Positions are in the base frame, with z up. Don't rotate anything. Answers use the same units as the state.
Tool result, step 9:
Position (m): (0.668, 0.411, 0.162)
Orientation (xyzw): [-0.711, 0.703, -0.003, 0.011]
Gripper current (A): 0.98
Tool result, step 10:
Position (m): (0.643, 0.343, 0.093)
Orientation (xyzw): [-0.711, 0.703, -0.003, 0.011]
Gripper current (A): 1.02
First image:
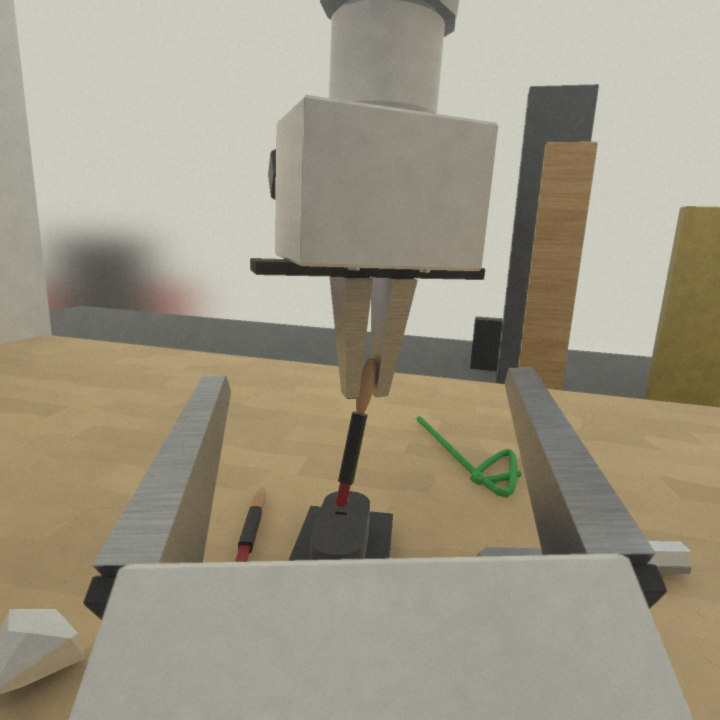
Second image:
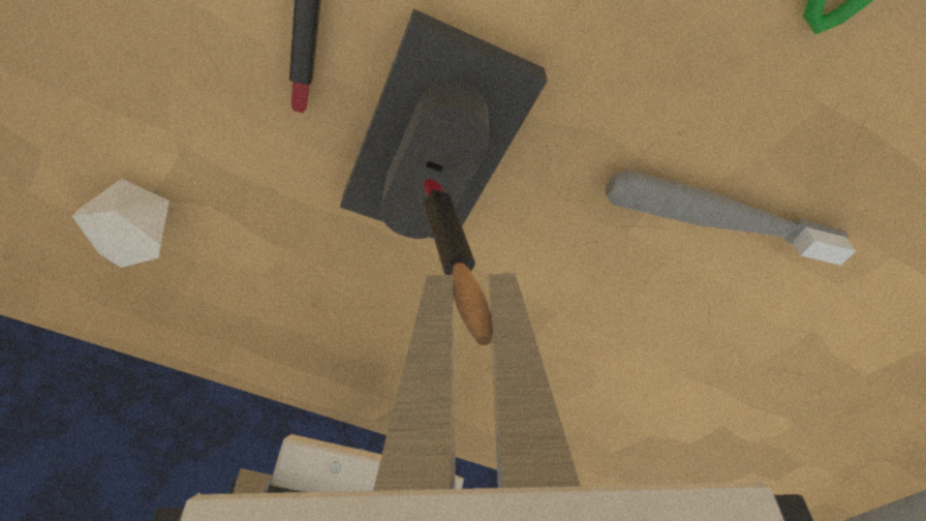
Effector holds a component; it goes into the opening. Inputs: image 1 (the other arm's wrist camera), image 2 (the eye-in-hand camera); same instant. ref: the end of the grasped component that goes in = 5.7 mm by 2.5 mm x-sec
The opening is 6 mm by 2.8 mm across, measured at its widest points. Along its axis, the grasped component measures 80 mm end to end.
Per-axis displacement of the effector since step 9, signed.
(-0.025, -0.068, -0.069)
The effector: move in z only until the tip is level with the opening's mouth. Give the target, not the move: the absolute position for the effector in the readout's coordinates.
(0.643, 0.343, 0.087)
